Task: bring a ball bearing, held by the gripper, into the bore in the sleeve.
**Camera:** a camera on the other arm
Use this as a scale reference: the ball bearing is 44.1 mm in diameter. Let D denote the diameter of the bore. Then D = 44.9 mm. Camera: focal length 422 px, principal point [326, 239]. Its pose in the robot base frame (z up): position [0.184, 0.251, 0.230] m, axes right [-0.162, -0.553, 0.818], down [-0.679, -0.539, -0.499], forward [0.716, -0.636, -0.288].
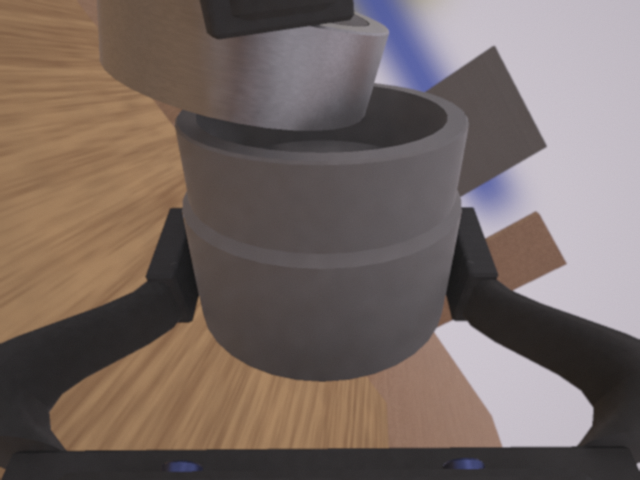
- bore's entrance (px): [322, 109]
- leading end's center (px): [243, 78]
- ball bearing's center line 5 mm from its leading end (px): [247, 48]
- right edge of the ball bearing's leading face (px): [363, 105]
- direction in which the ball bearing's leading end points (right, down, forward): [-0.24, 0.81, 0.54]
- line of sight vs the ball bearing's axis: 75°
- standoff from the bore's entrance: 6 mm
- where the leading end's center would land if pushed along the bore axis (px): [246, 111]
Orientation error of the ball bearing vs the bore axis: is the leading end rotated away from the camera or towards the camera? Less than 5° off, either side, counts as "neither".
neither
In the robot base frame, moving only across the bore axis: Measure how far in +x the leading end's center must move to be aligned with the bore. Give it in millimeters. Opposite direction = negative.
-1
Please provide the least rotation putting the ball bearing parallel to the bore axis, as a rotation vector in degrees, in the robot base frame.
[-13, 4, -2]
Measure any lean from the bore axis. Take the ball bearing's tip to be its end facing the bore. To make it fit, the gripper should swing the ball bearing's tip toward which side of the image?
Right
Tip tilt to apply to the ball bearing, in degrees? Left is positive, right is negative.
-13°
